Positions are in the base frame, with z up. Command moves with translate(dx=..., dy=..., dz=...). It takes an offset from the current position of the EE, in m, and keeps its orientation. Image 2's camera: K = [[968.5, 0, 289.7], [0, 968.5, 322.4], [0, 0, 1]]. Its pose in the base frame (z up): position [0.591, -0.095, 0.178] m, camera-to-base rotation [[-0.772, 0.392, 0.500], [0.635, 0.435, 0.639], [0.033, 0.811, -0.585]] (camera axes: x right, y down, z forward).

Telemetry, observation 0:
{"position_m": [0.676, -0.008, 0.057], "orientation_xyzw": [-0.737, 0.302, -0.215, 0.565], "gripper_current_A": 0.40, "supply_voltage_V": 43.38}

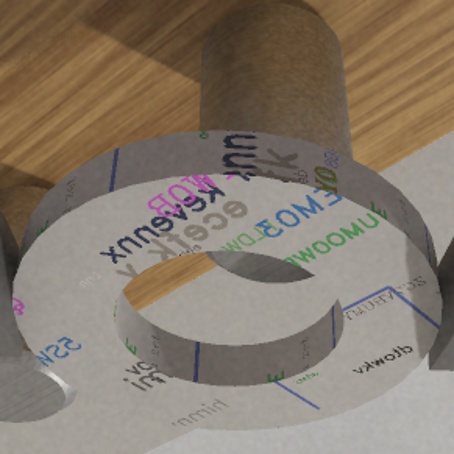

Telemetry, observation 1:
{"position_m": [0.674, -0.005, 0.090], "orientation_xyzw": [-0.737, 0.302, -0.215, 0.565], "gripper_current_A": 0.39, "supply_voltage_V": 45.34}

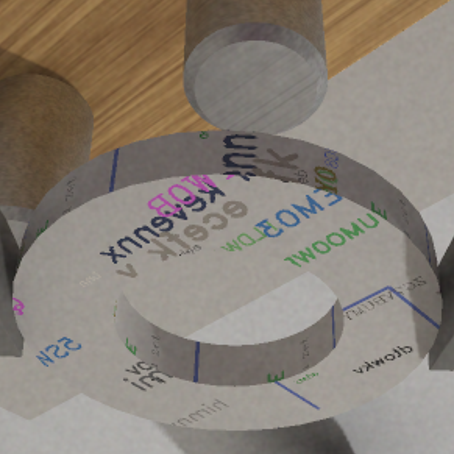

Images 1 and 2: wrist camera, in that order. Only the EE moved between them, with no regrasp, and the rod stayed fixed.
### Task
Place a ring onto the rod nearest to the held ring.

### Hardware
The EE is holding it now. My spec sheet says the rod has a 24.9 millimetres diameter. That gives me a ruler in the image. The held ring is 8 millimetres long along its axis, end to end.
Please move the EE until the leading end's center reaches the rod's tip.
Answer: translate(dx=-0.007, dy=-0.001, dz=-0.037)
